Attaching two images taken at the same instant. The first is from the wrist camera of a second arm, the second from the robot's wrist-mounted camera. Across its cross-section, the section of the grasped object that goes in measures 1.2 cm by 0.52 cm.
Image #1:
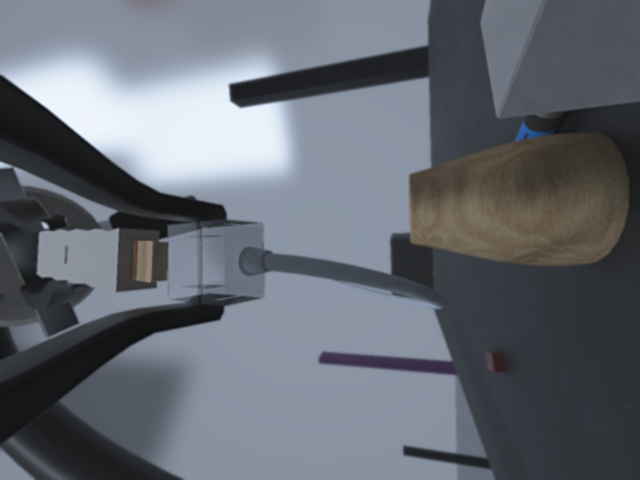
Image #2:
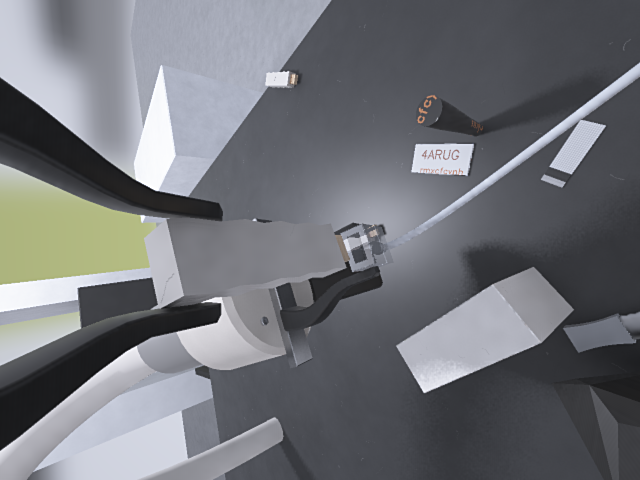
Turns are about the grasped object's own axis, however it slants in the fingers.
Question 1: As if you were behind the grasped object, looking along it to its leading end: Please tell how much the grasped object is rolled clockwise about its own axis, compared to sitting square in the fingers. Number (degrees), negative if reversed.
-19
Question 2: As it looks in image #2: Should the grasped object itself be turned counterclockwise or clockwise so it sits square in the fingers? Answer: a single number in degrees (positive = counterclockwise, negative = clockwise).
-19
